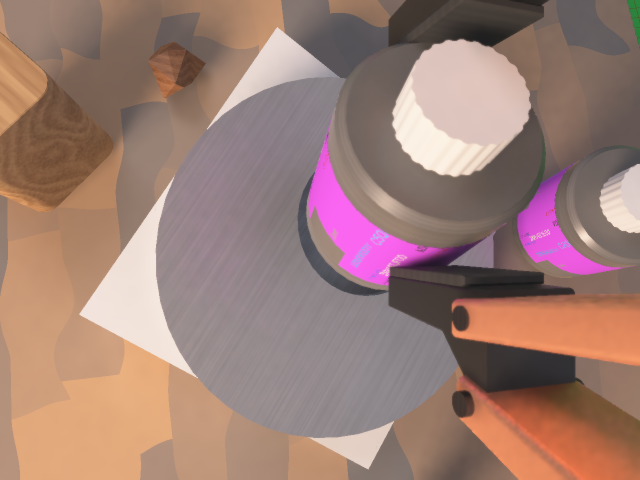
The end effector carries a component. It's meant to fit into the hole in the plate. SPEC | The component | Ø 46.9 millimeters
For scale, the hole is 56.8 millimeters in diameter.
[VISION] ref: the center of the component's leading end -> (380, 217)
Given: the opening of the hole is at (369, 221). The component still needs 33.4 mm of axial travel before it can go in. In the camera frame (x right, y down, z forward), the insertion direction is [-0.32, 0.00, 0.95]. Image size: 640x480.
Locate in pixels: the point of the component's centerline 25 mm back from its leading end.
(406, 181)
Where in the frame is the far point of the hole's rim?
(433, 215)
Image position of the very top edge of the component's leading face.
(368, 156)
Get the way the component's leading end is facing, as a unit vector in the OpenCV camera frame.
[-0.15, 0.33, 0.93]
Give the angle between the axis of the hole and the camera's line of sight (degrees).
25
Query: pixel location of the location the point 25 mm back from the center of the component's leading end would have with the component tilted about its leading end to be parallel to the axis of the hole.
(423, 213)
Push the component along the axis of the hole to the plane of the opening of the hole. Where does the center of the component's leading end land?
(341, 221)
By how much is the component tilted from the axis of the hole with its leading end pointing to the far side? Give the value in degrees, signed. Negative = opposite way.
8
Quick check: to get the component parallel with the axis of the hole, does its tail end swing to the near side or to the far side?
Far side
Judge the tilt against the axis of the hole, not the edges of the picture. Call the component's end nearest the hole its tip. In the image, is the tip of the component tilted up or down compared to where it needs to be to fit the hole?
down
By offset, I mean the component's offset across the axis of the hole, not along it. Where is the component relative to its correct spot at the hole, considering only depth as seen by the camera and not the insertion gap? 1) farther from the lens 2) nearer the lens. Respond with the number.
2
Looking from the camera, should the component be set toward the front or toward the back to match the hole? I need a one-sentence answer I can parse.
It should be set toward the back.
